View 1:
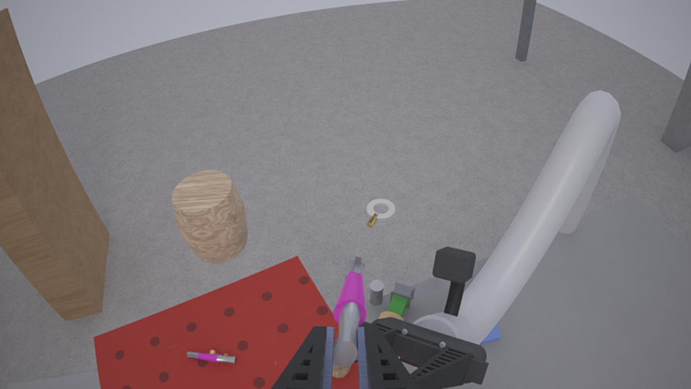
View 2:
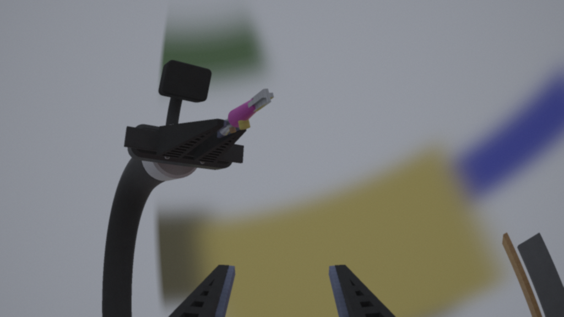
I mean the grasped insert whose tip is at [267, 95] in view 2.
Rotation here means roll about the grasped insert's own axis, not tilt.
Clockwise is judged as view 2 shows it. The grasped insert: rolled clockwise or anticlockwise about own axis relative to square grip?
anticlockwise
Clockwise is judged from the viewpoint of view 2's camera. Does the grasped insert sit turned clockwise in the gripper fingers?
no
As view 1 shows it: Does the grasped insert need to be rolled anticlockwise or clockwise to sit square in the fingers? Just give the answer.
anticlockwise
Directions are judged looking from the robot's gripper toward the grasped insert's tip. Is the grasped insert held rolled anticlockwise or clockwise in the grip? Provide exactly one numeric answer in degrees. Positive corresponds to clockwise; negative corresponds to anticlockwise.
16
